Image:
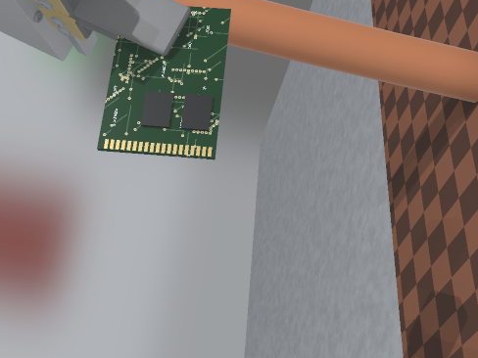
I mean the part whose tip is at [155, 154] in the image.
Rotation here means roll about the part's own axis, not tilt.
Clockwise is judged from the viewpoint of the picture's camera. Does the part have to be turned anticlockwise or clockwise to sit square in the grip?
anticlockwise
